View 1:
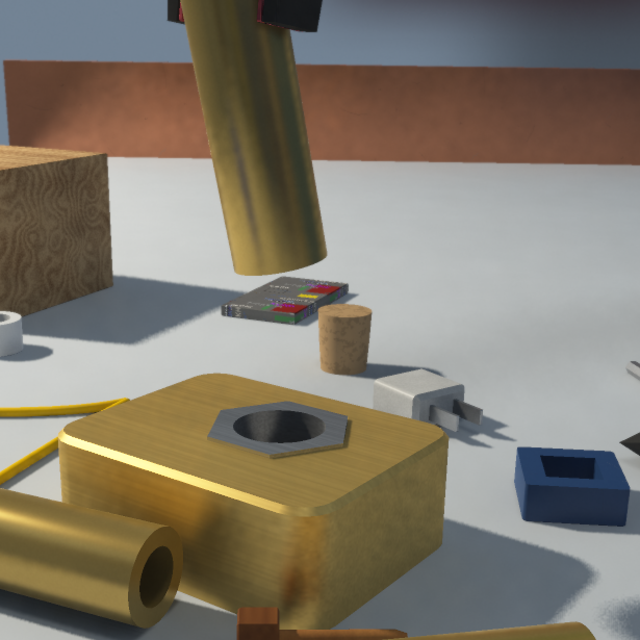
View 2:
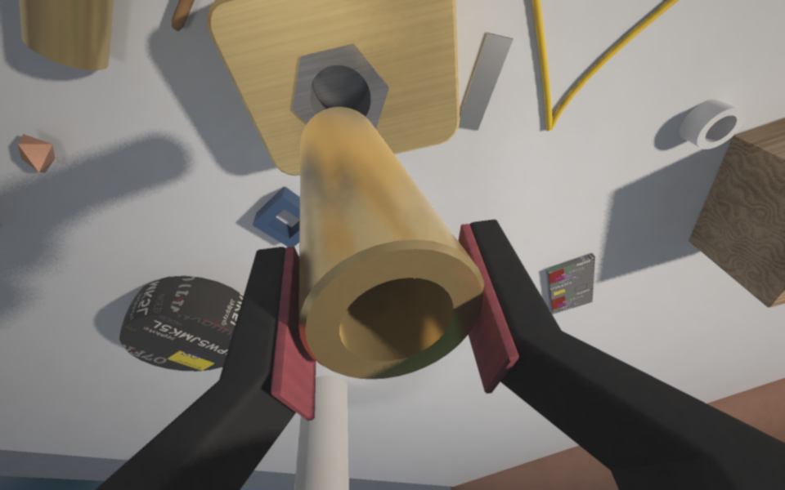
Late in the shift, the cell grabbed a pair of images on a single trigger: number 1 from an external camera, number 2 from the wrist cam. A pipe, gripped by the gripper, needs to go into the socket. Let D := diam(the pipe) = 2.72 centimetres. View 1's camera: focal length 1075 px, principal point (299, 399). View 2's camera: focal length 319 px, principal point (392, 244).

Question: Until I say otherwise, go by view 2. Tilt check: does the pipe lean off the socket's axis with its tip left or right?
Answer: Left
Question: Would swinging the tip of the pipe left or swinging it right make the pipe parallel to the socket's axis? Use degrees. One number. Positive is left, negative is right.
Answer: -6
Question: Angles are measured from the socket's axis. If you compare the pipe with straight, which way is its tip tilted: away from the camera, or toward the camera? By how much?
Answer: Away from the camera, 9 degrees
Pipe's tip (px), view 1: (280, 262)
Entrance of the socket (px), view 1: (279, 425)
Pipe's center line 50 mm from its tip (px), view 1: (248, 83)
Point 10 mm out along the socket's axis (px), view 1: (279, 394)
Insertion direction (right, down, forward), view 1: [-0.01, 0.94, 0.33]
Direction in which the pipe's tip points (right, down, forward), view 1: [0.17, 0.92, 0.34]
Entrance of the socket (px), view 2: (340, 99)
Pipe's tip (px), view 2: (341, 148)
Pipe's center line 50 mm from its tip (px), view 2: (363, 217)
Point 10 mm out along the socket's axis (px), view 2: (340, 106)
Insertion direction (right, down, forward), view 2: [-0.12, -0.68, 0.73]
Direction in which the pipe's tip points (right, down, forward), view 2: [-0.23, -0.55, 0.80]
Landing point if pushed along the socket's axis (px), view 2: (341, 99)
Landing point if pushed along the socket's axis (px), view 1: (279, 425)
